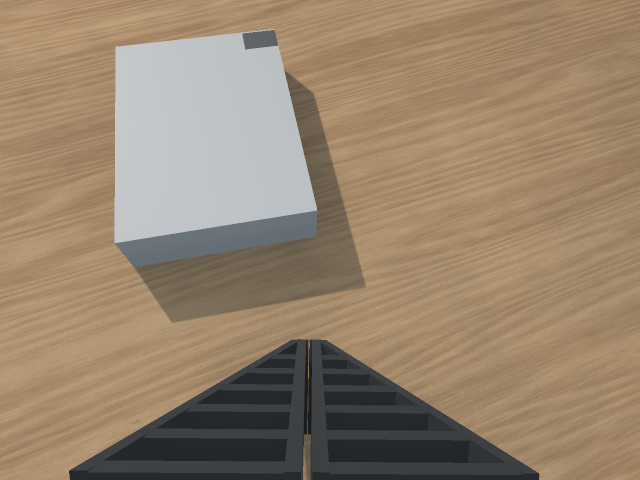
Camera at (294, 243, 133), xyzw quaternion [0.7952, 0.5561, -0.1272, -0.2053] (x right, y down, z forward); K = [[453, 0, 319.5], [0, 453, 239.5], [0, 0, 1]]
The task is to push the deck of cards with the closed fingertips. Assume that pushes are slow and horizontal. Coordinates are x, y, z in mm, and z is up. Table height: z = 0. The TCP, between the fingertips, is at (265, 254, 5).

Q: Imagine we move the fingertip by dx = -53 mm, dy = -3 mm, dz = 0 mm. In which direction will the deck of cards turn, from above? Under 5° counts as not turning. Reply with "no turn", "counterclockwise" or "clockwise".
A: no turn
